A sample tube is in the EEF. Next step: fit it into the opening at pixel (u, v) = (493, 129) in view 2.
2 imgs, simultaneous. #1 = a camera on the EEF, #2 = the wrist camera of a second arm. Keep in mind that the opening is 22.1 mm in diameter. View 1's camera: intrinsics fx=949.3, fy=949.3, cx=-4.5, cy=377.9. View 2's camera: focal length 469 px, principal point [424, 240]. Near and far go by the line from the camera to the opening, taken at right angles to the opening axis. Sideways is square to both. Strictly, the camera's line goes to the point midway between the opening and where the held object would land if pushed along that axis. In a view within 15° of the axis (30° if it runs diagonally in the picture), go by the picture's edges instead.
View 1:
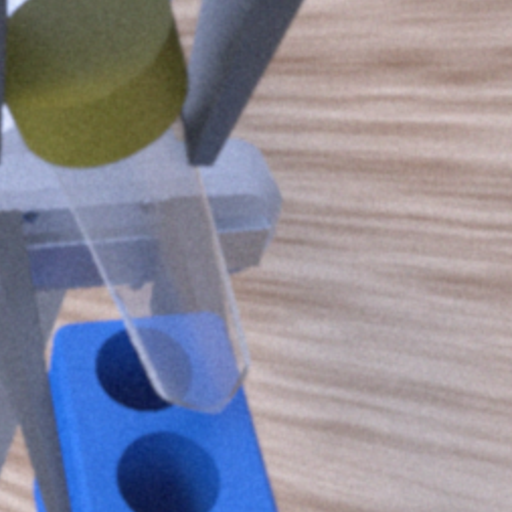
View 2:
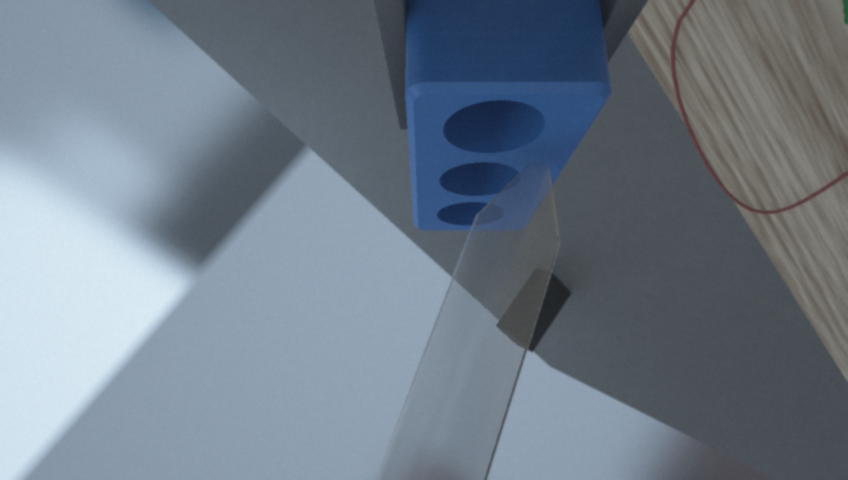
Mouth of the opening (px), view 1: [143, 368]
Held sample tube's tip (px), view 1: [213, 403]
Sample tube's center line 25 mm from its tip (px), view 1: [192, 346]
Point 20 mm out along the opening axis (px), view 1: [158, 320]
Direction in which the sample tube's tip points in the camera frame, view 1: [0.35, 0.47, 0.81]
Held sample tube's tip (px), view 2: [539, 167]
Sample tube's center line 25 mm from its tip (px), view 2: [507, 259]
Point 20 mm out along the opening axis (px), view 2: [497, 215]
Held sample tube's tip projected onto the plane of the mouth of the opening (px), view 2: [538, 155]
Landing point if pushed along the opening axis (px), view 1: [210, 410]
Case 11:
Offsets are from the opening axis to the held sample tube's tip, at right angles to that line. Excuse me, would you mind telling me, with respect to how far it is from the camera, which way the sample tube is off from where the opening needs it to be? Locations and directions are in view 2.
Too far from the camera
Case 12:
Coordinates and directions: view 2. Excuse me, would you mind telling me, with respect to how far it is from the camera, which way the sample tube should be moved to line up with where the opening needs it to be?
Nearer the camera
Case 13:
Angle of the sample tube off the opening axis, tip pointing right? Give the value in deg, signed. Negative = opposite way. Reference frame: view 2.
20
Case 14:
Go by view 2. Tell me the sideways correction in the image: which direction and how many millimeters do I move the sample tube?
Left, 9.7 mm
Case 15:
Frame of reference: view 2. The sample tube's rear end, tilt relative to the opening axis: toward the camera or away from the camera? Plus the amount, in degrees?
8° toward
